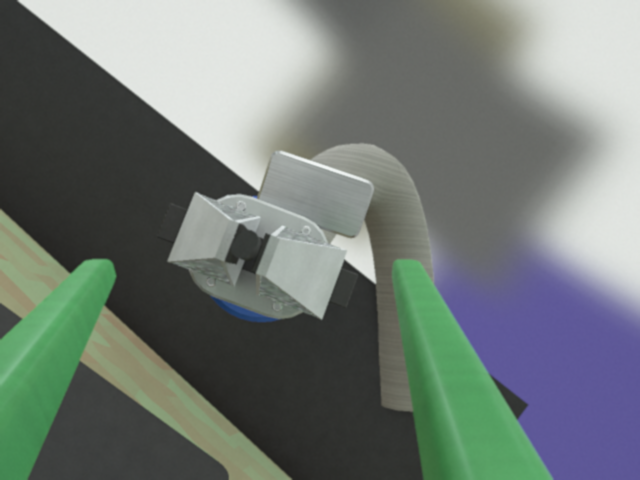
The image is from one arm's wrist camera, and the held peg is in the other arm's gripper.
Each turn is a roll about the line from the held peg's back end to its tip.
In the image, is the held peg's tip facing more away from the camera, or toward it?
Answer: toward
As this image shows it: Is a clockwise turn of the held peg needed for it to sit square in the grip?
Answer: no
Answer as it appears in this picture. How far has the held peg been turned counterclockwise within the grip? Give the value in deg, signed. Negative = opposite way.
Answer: -19
